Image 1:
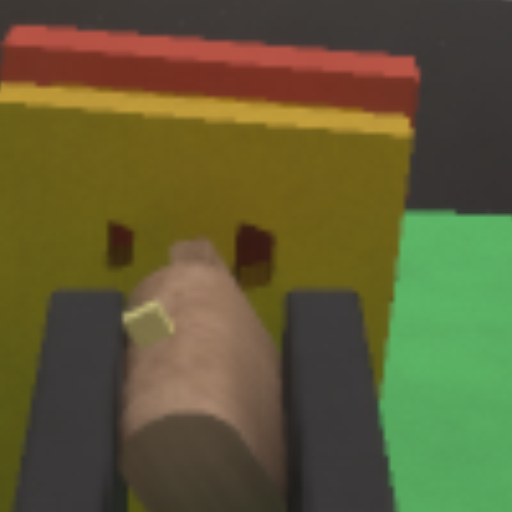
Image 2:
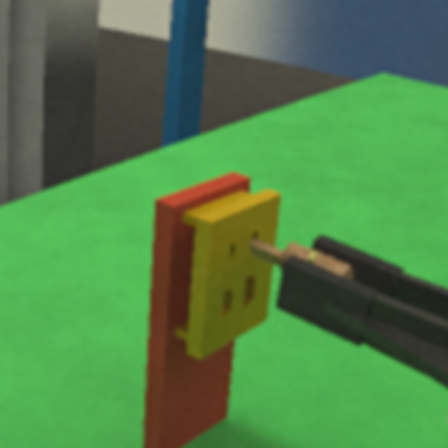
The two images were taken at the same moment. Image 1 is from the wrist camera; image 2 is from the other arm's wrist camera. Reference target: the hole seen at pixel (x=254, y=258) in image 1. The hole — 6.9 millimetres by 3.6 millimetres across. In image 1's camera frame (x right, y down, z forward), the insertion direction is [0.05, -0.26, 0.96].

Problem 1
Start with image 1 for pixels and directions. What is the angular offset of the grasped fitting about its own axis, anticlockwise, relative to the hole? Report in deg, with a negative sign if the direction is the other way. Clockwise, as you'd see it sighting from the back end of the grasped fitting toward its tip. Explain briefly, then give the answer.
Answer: Across its tip, its midline runs from (189, 271) to (220, 256)
Matched to the hole, that would run from (187, 263) to (222, 265)
So it's rolled about 33° anticlockwise
So: 33

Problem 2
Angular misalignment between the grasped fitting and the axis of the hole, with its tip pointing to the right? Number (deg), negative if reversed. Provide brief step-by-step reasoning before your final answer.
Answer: Tip at (204, 264)
30 mm back along its center line: (205, 460)
If it were straight, that would be at (183, 426)
The difference has a component of 24.8 px to the right
At about 13.91 px/mm, that's 24.8 / 13.91 = 1.8 mm
Its back end leans asin(1.8 / 30) = 3° that way, so its tip points to the left
So: -3

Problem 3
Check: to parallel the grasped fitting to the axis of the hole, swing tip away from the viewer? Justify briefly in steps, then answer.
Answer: If it were straight, the grasped fitting would be seen about 23° from end-on
It's seen about 28° from end-on
Its back end leans 28 - 23 = 5° away from the viewer, so its tip points toward the viewer
So: Yes

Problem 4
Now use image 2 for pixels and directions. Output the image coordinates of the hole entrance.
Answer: (255, 240)

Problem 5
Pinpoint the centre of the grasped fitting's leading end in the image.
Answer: (252, 245)

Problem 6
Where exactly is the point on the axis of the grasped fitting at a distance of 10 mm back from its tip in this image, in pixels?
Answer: (279, 257)

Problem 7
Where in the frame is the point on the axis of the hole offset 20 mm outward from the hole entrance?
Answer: (307, 259)

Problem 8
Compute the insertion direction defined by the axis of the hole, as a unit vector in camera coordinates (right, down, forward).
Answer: [-0.80, -0.29, 0.53]

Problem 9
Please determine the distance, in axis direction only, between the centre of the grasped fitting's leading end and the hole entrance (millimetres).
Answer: 2.3

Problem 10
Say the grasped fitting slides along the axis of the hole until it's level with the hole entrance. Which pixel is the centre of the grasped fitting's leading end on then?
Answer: (247, 243)

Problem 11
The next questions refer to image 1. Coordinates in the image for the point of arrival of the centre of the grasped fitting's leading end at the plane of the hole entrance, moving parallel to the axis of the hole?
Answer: (206, 254)
